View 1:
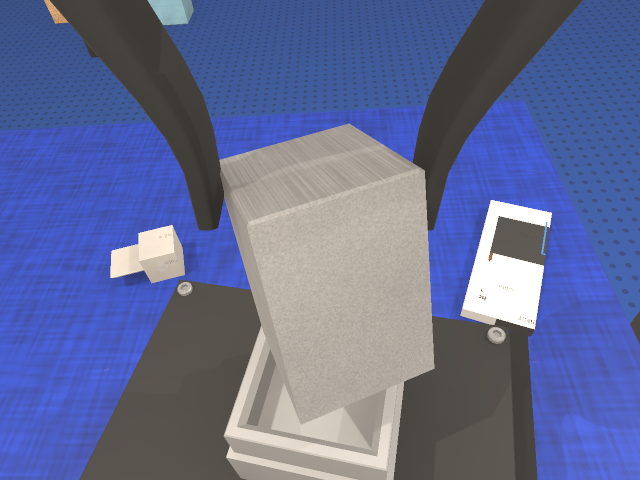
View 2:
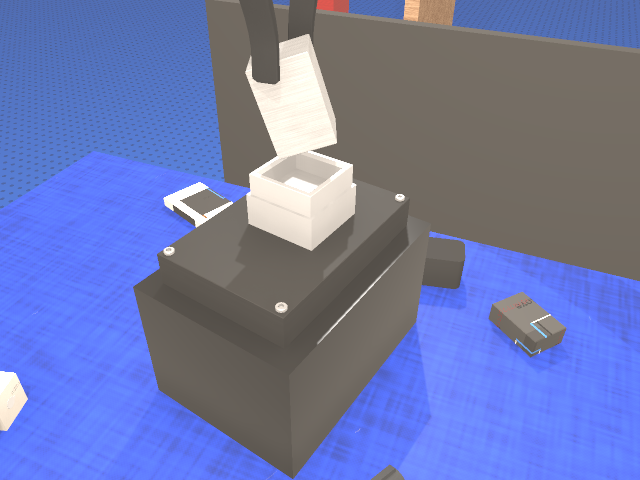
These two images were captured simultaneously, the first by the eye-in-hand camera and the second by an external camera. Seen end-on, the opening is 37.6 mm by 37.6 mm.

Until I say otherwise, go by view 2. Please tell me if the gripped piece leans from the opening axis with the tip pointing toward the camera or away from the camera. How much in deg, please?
toward, 2°
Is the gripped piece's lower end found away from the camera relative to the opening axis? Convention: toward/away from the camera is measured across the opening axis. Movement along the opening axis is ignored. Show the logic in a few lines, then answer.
View 2: tip at x=308, y=139, opening at x=301, y=168
View 1: tip at x=341, y=350, opening at x=320, y=373
Let g be the gap along the axis, d the offset away from view 2's camera, and s the offset to the right in view 2
s ≈ 4.4 mm
In view 2 it looks 18.6 mm out along the axis: 0.87 g + 0.49 d = 18.6
In view 1 it looks 7.1 mm across the axis (right is positive): 0.97 d + 0.25 s = 7.1
Solving: g = 17.9 mm, d = 6.2 mm
So: yes
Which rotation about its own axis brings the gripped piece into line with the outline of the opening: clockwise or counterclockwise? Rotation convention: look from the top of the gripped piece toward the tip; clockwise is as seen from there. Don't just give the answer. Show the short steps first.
Across its tip, its midline runs from x=281, y=146 to x=335, y=131
Matched to the opening, that would run from x=287, y=138 to x=330, y=139
So it's rolled about 35° counterclockwise
So: clockwise
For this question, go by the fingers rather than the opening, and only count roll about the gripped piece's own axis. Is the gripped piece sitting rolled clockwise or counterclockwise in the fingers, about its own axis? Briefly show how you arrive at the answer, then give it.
Across its tip, its midline runs from x=281, y=146 to x=335, y=131
Square in the fingers, that would run from x=283, y=142 to x=334, y=136
So it's rolled about 20° counterclockwise
So: counterclockwise
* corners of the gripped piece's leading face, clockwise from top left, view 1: x=266, y=333, x=371, y=294, x=431, y=369, x=303, y=423
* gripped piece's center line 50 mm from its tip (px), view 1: x=313, y=193
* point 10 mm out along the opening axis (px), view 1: x=317, y=358
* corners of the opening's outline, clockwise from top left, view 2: x=260, y=172, x=295, y=149, x=342, y=165, x=308, y=190
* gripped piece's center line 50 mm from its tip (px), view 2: x=282, y=63
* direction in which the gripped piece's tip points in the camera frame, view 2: [0.30, 0.79, 0.54]
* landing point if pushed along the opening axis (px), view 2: x=308, y=164
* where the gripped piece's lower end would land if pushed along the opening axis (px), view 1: x=344, y=377
